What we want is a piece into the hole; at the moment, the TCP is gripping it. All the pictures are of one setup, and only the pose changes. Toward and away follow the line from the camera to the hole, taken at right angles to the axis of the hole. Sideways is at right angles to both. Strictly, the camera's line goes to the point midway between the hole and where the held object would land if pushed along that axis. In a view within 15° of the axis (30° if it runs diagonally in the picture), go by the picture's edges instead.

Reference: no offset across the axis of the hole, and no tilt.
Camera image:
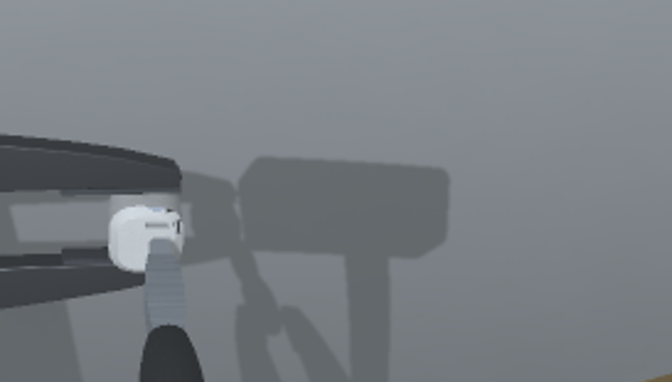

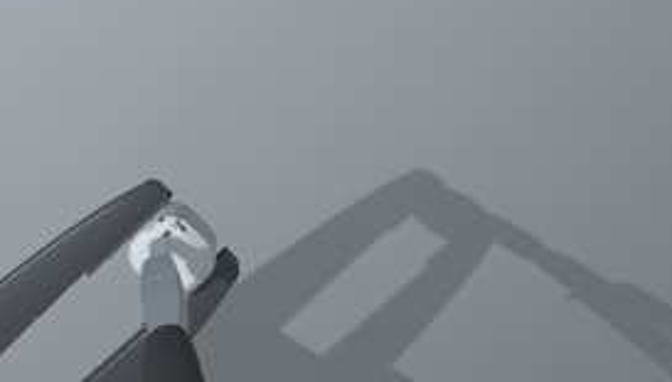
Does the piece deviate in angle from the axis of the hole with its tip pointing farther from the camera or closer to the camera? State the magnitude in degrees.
closer, 9°
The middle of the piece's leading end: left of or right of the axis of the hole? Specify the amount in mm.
left, 1.0 mm

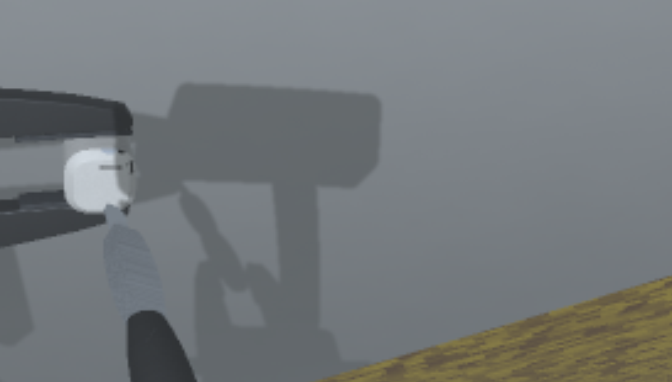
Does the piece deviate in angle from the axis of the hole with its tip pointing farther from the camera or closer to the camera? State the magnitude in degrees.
closer, 5°
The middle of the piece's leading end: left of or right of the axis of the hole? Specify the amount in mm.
left, 1.4 mm

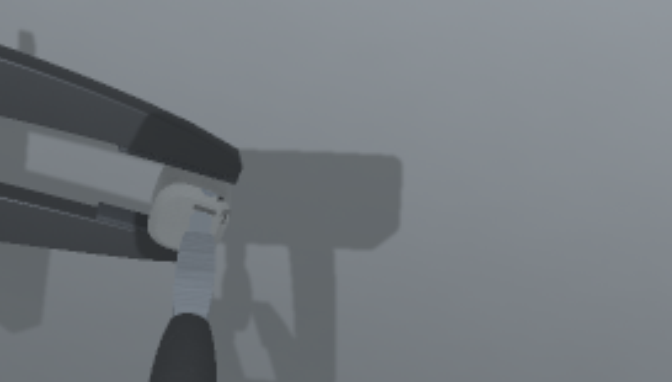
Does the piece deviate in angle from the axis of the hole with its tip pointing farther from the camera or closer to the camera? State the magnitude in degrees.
closer, 4°
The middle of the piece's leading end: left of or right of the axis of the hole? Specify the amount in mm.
left, 0.8 mm

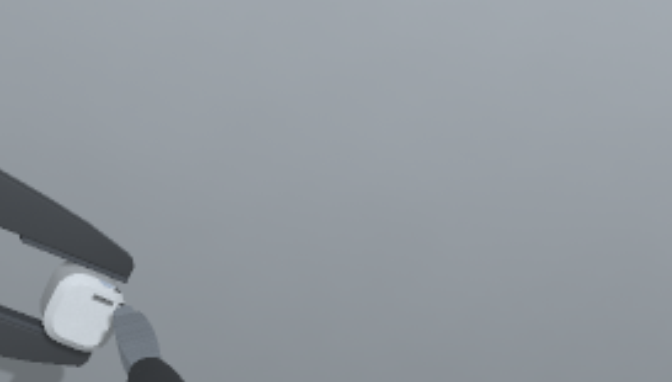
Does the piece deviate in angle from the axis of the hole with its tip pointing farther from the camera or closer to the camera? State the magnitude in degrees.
0°
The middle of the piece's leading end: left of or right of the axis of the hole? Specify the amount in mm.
right, 3.9 mm

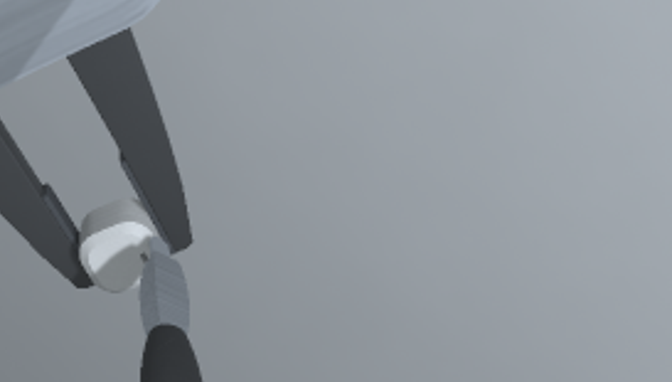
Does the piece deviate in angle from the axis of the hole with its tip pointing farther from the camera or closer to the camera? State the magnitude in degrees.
0°
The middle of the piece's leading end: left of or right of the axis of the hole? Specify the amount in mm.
right, 3.6 mm
